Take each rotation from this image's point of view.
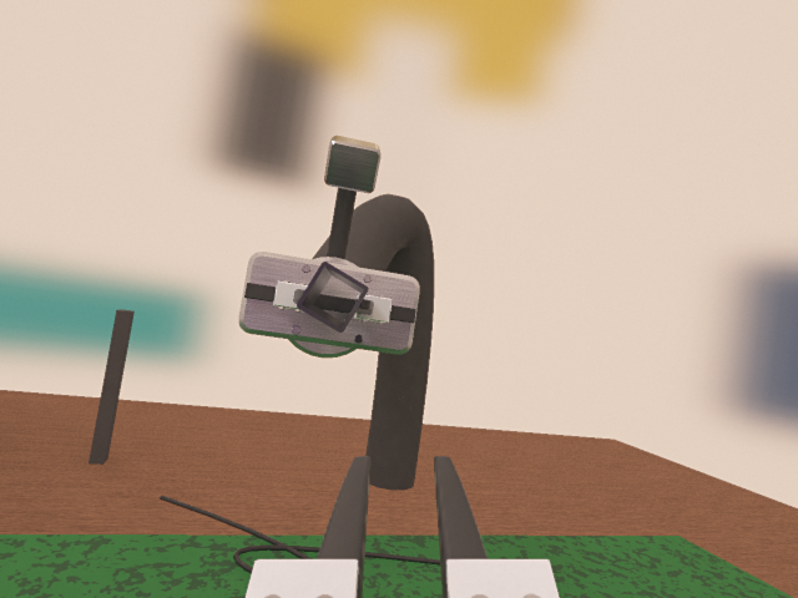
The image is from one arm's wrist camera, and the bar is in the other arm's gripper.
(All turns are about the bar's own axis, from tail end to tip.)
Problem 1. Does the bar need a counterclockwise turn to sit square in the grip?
yes
